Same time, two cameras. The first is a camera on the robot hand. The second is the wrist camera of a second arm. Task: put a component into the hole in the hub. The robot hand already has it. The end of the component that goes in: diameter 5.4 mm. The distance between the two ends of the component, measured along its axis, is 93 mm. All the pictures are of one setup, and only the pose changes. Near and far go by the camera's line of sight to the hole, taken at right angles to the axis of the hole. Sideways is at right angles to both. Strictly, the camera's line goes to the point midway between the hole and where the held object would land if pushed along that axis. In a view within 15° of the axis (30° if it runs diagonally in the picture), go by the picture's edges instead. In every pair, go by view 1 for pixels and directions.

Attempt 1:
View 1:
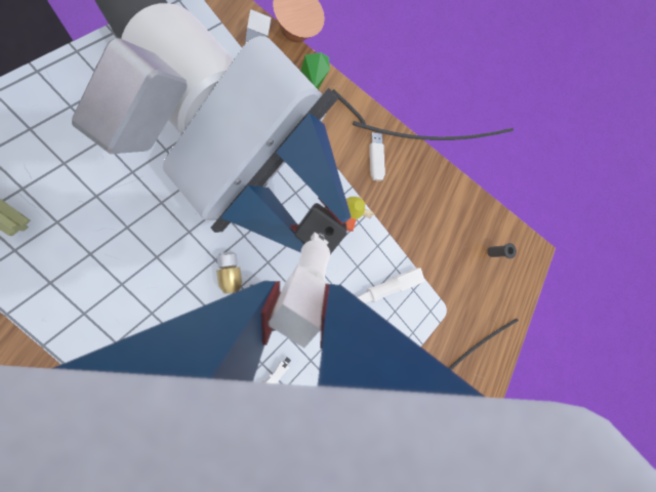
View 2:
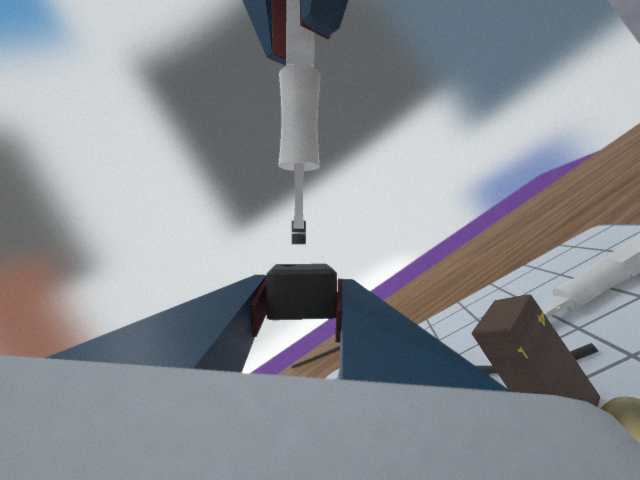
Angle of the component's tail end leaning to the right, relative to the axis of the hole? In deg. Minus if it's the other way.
-1

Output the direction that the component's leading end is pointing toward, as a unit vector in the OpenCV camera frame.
[0.07, -0.34, 0.94]

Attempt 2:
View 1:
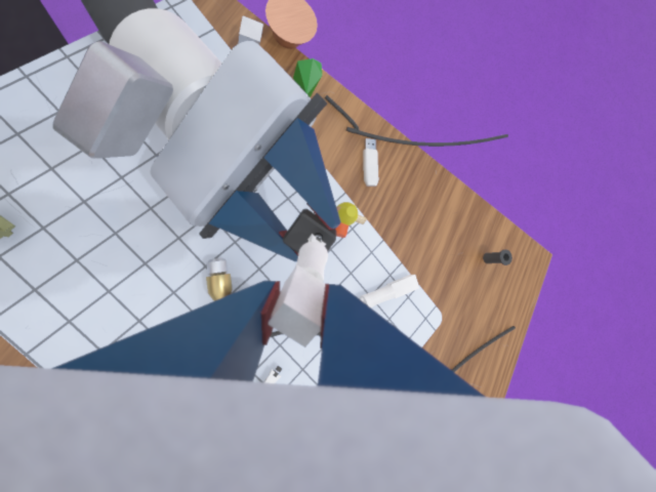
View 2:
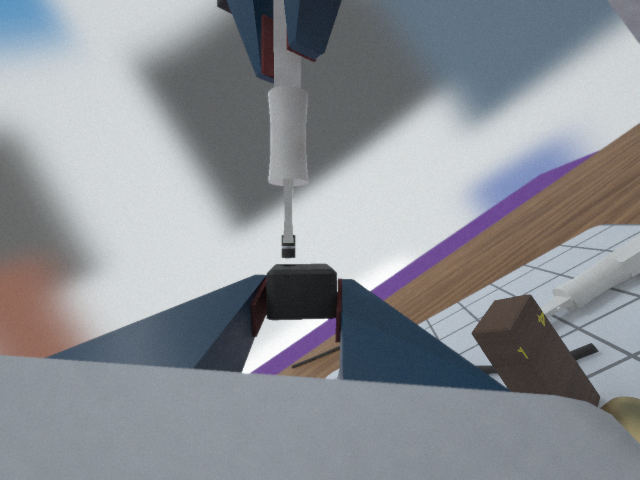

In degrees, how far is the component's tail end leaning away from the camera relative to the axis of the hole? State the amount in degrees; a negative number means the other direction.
0

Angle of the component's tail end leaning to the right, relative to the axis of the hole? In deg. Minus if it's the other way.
0

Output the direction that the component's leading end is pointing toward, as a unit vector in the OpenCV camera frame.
[0.05, -0.33, 0.94]

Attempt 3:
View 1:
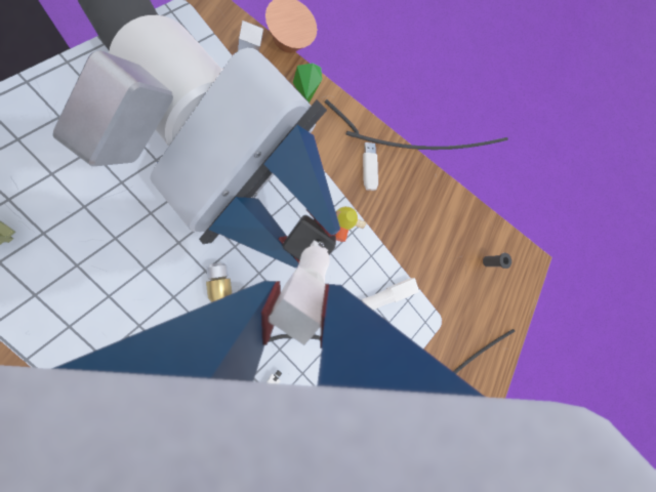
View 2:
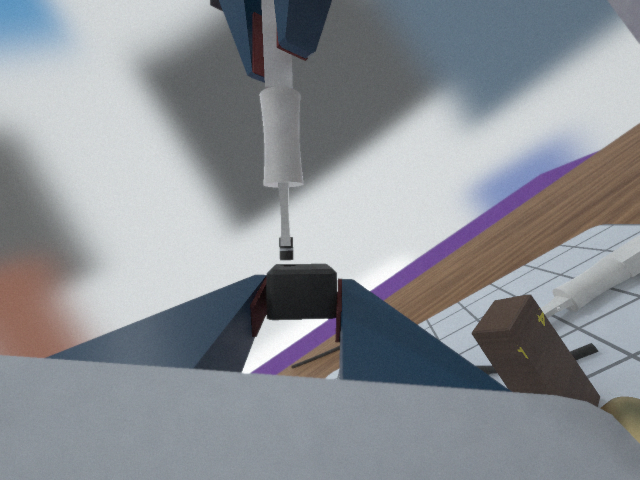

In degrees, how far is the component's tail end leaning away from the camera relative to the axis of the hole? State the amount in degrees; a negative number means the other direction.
-3

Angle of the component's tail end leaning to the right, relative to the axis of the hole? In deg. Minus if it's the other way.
-2

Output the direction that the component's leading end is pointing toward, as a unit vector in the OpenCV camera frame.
[0.07, -0.27, 0.96]

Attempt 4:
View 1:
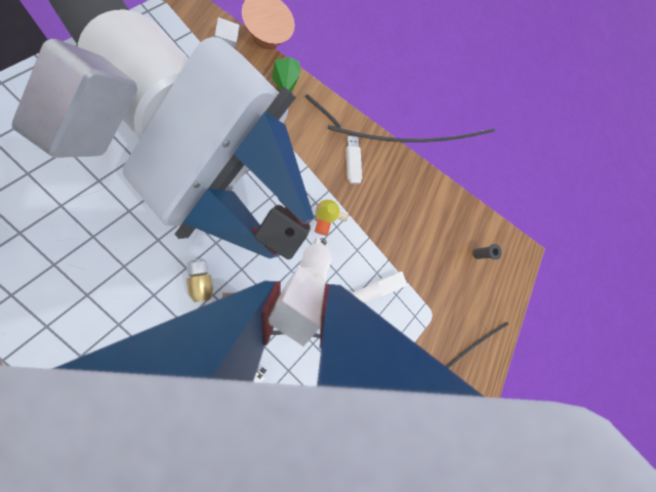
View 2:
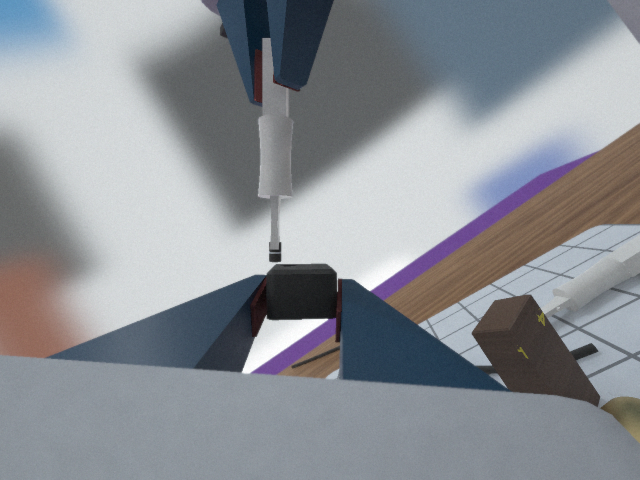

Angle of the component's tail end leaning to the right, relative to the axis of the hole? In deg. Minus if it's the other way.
-2

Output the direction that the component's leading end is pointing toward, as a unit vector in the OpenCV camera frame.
[0.09, -0.30, 0.95]
